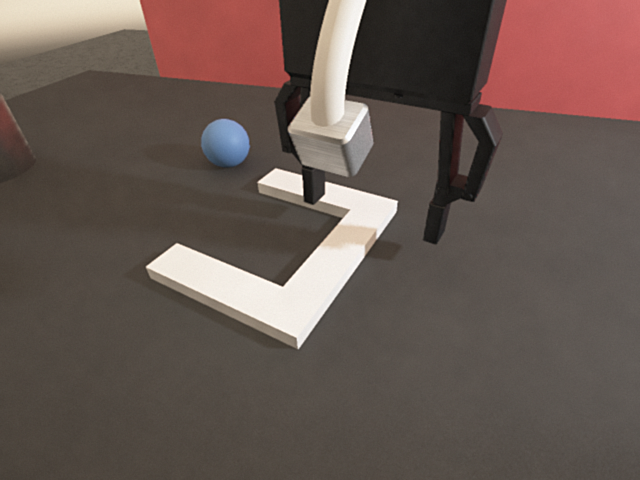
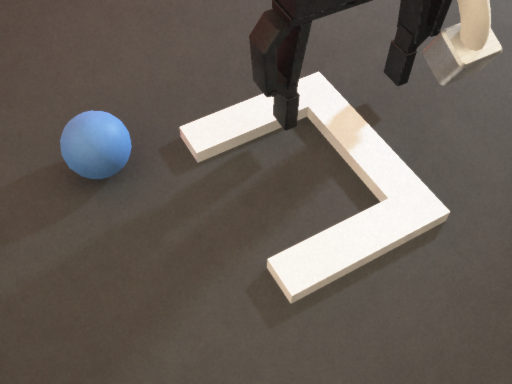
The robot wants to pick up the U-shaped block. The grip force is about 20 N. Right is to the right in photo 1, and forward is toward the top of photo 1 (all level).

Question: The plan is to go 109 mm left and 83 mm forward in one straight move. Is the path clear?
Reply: No
